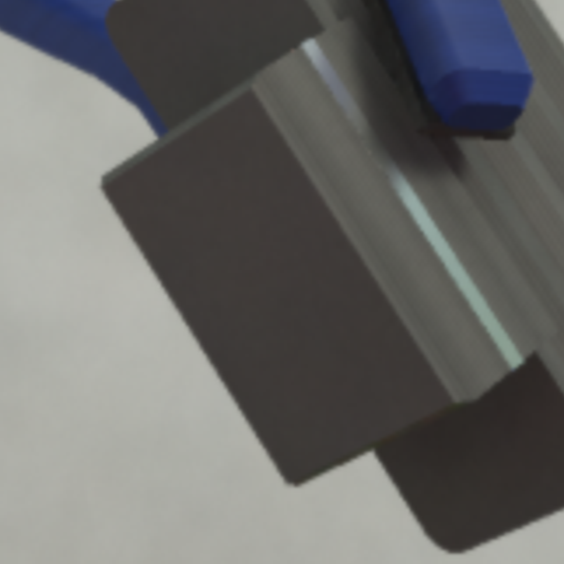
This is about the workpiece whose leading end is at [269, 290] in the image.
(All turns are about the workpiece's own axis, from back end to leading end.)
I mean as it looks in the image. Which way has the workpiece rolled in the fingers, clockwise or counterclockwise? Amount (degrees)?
Clockwise, 12 degrees
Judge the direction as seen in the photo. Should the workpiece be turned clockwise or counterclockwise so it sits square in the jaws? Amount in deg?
Counterclockwise, 12 degrees
